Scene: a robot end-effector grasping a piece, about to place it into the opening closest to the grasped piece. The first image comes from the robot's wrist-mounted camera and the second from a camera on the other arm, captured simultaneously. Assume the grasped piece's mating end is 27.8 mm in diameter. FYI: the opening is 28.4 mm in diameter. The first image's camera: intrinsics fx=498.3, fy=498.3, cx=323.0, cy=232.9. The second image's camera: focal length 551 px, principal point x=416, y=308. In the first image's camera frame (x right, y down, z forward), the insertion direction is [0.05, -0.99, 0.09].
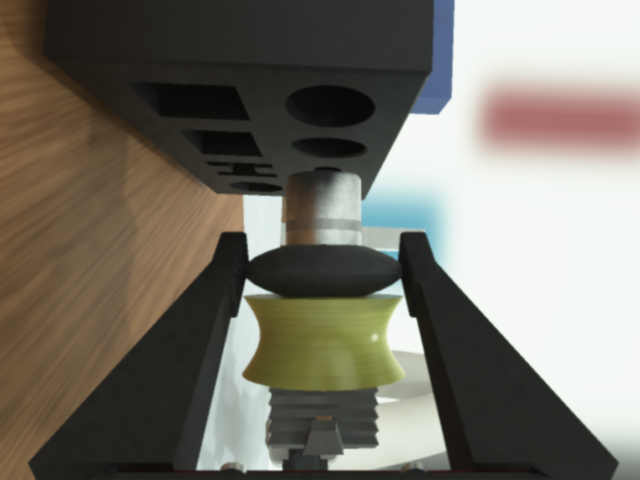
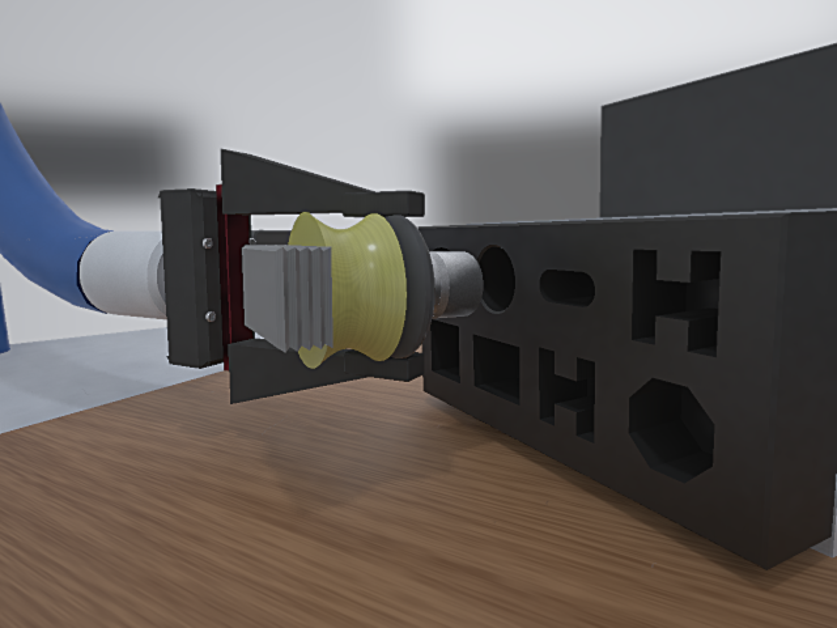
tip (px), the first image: x=323, y=177
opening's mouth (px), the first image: x=328, y=148
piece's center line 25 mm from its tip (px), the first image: x=323, y=245
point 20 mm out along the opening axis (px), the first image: x=326, y=200
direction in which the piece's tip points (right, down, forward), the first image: [0.00, -1.00, 0.08]
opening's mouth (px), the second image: x=493, y=279
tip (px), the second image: x=465, y=284
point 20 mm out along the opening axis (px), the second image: x=454, y=283
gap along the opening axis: 12.0 mm
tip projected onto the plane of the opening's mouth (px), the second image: x=488, y=281
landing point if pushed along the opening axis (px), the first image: x=324, y=146
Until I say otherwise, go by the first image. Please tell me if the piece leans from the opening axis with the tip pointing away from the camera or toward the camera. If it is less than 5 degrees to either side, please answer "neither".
neither
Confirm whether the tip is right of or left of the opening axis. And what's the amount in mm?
1.3 mm left
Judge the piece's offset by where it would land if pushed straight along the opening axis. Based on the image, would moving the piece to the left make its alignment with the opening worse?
Yes
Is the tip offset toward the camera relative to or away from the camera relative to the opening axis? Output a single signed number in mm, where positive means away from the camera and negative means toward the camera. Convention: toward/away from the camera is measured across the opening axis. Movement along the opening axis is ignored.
-3.8
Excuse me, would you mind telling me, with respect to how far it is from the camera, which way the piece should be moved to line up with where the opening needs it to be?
Farther from the camera
